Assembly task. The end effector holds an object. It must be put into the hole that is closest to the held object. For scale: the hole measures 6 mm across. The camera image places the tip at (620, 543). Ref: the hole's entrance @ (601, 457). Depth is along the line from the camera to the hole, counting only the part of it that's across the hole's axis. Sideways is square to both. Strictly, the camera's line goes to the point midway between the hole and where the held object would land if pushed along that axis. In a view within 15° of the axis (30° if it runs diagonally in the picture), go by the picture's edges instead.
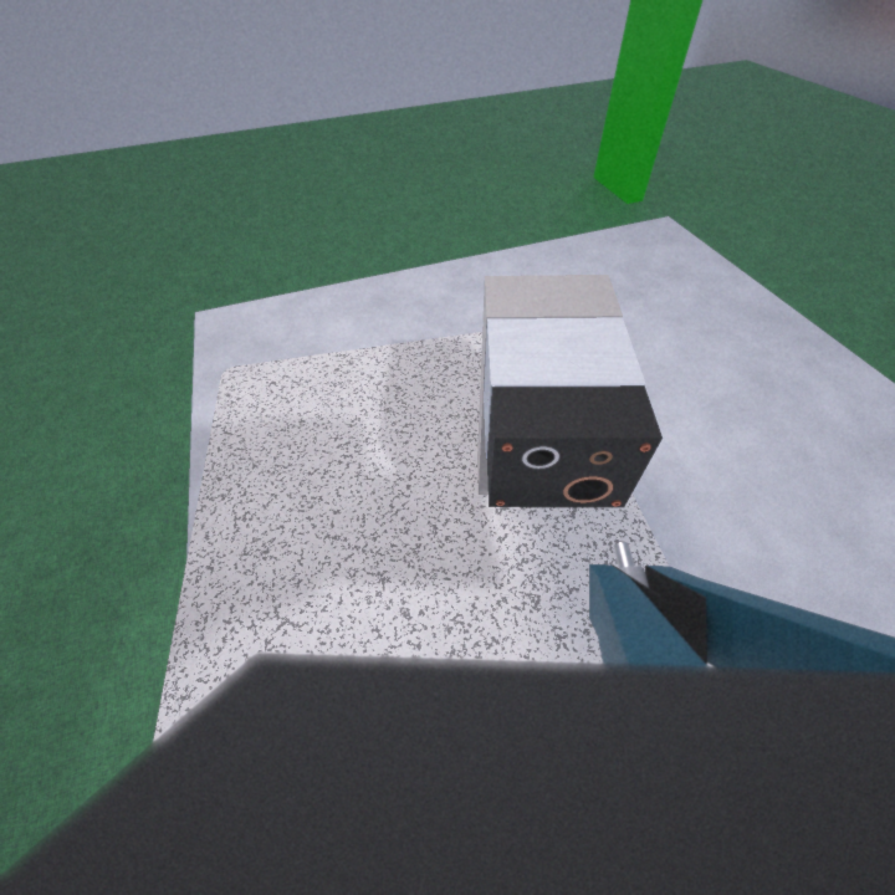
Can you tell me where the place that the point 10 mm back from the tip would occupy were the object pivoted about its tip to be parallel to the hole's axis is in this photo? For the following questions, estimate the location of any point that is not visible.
(626, 568)
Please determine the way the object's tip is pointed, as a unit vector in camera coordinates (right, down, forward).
[-0.01, -0.81, 0.59]
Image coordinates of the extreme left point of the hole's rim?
(593, 459)
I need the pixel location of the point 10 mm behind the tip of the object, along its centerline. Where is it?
(627, 569)
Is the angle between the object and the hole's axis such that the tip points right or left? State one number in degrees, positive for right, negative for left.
-0.9
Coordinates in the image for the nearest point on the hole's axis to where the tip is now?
(620, 543)
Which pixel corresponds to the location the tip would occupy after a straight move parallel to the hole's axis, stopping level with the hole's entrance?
(600, 457)
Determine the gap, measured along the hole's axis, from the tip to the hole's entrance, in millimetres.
40.0
